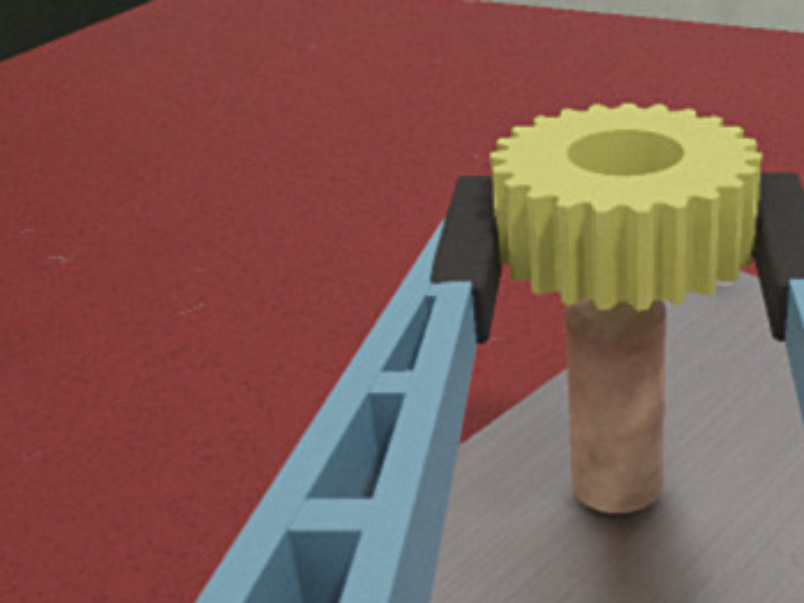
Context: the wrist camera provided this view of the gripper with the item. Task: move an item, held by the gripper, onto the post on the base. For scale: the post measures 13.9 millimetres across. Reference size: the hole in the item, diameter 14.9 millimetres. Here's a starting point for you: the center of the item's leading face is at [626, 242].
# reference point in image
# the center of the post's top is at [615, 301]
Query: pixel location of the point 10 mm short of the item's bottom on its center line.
[625, 172]
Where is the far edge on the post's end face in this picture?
[615, 279]
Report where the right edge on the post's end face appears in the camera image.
[655, 300]
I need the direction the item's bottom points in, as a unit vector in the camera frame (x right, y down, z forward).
[0.01, 0.89, 0.46]
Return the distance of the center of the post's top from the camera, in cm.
14.1 cm
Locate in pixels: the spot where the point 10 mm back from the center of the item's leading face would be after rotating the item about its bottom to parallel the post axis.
[625, 173]
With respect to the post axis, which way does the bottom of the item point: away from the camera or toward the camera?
Toward
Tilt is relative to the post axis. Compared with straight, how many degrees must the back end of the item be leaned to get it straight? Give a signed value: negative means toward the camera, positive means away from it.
-2°
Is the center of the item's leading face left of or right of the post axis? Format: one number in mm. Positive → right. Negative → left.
2
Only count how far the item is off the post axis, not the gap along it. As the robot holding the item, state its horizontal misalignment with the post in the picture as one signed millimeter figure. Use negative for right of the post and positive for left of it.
-2 mm
